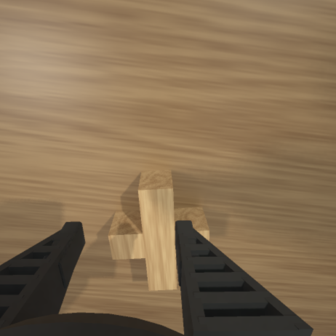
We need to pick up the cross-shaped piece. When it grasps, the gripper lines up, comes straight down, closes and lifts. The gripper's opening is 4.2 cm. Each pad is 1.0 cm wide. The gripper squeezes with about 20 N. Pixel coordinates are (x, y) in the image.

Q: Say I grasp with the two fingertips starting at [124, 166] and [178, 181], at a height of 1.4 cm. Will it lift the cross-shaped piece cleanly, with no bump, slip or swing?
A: No.
